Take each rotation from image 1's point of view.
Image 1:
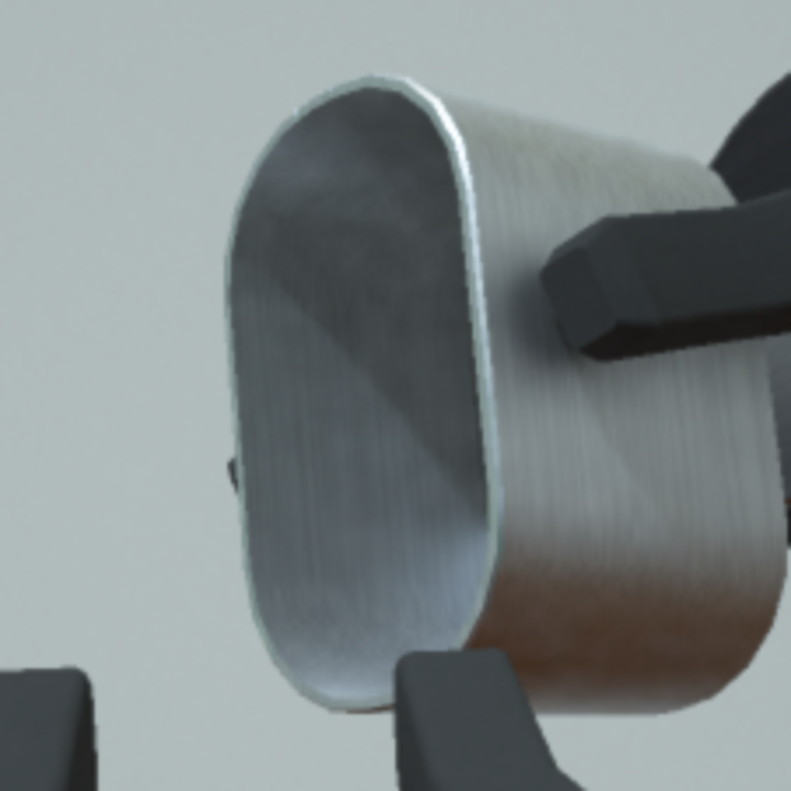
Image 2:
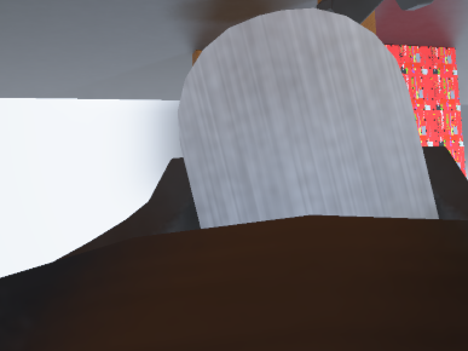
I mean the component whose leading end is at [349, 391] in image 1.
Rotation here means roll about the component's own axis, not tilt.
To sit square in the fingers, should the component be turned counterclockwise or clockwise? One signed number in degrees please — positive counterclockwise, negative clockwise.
11.0
